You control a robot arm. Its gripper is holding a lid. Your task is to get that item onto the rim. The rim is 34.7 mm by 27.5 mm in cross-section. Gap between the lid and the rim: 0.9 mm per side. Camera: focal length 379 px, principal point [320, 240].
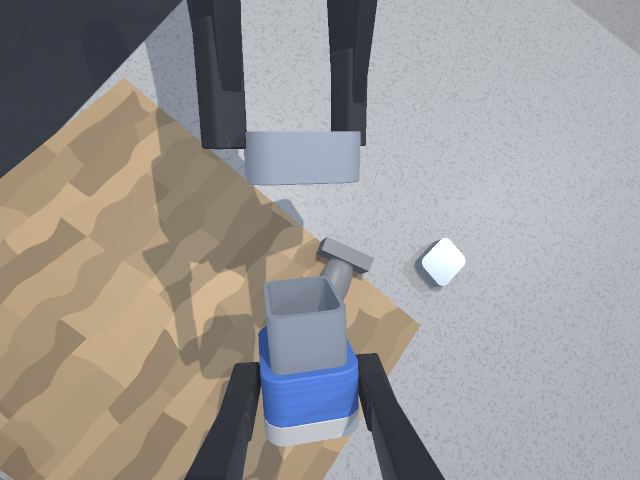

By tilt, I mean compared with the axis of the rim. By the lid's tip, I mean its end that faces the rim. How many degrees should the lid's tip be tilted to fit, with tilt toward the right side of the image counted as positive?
2.0°
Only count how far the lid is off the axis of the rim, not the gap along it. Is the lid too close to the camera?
Yes.
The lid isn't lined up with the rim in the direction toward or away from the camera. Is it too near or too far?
Too near
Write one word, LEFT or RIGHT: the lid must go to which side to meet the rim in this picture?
LEFT
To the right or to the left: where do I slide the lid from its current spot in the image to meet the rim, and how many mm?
To the left, 1.0 mm
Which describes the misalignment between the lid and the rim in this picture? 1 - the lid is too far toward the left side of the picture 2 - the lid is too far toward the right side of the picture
2
